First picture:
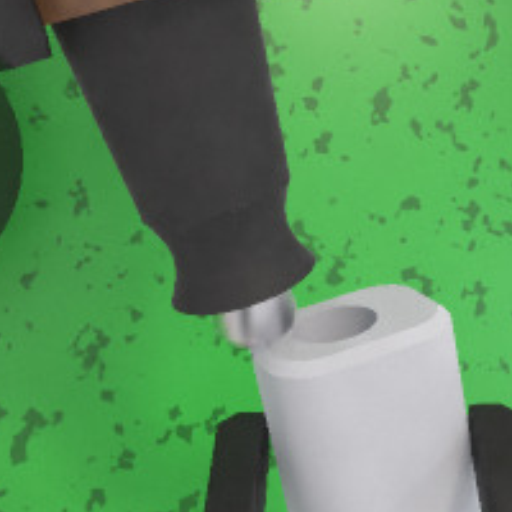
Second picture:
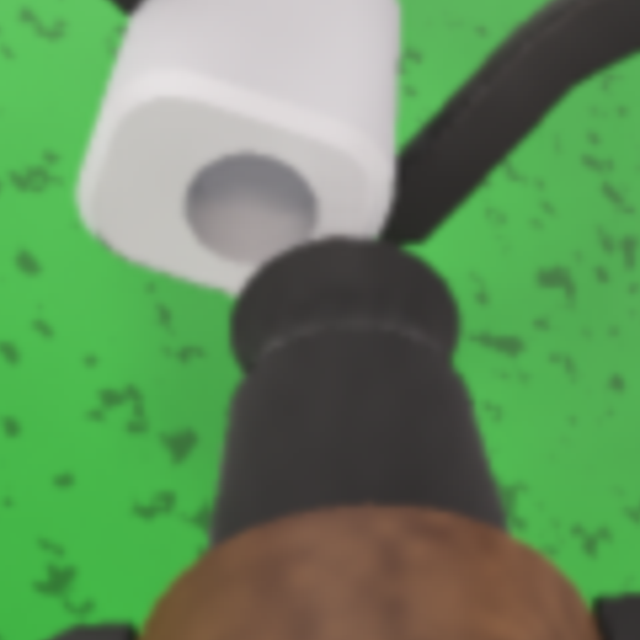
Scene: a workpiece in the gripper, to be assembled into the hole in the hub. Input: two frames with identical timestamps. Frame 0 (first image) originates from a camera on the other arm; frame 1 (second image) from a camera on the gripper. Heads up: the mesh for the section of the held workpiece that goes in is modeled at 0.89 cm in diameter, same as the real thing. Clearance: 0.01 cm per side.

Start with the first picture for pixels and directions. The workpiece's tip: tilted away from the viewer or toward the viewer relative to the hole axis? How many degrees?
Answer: away, 2 deg
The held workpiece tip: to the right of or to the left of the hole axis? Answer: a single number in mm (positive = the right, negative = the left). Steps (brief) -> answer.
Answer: Tip at [260, 330], hole at [334, 323]
Gap along the axis ≈ 0.9 mm
Pushed straight in, it lands at [262, 337]
Its miss has a component of 74.0 px to the left
Scale that way ≈ 9.5 px/mm
Offset = 74.0 / 9.5 = 7.8 mm
Answer: -7.8
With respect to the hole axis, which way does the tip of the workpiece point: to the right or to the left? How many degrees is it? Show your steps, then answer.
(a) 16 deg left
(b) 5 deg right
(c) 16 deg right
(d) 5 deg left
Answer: Tip at [260, 330]
30 mm back along its center line: [169, 50]
If it were straight, that would be at [194, 43]
The difference has a component of 25.2 px to the left
At about 10.69 px/mm, that's 25.2 / 10.69 = 2.4 mm
Its rear end leans asin(2.4 / 30) = 5° that way, so its tip points to the right
Answer: b
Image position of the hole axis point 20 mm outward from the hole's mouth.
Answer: [297, 139]
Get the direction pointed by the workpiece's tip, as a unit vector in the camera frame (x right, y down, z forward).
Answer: [0.26, 0.91, 0.32]
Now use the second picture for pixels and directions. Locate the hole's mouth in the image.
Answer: [250, 210]
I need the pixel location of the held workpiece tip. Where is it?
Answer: [341, 277]
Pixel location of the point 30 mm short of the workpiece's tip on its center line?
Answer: [362, 602]
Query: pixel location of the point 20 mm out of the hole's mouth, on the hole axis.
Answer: [219, 398]
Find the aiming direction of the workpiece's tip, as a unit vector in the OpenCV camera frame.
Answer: [0.00, -0.59, 0.81]
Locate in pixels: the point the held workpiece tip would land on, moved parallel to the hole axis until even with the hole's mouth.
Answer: [341, 270]
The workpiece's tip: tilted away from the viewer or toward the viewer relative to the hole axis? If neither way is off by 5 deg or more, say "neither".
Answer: neither
